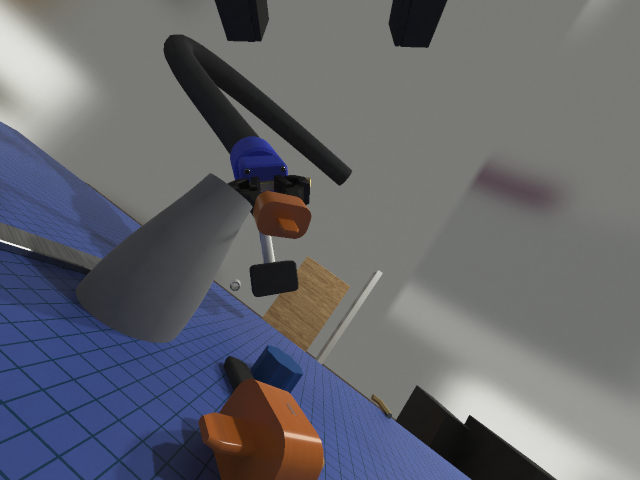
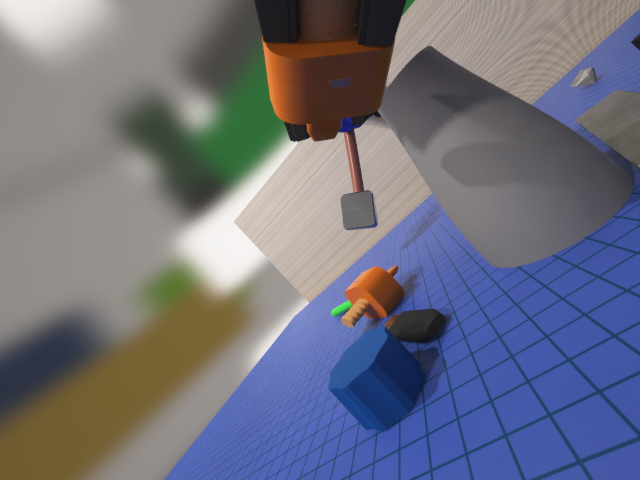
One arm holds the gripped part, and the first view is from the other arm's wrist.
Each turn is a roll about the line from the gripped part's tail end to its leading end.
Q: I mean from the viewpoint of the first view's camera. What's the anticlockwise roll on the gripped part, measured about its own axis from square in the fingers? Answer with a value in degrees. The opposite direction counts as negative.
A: -18.0
